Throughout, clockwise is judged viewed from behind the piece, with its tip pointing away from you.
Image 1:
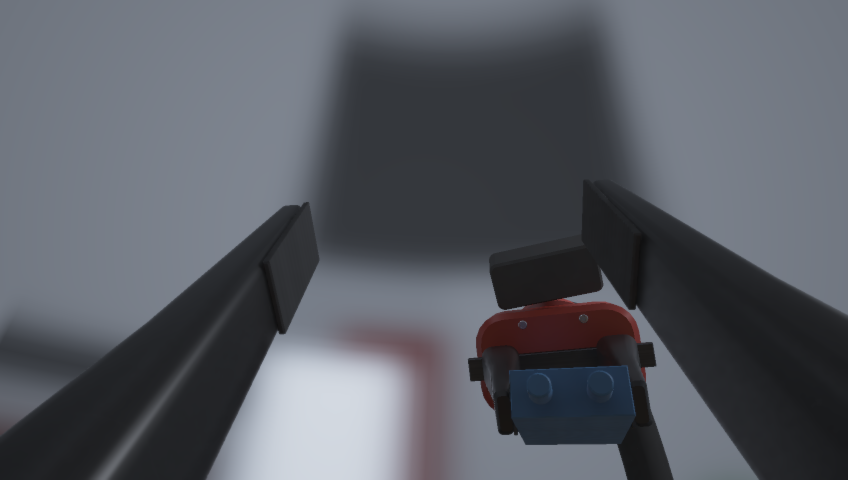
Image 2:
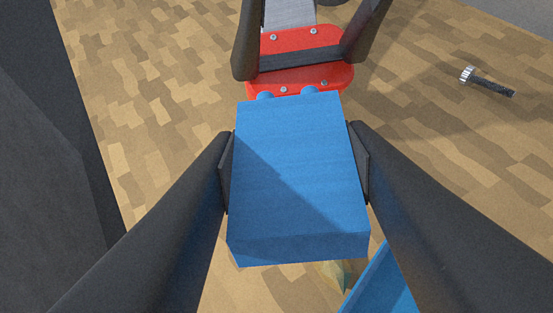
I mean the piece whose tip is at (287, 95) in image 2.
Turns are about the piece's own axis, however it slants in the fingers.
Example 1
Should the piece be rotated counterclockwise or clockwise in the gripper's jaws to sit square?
Clockwise
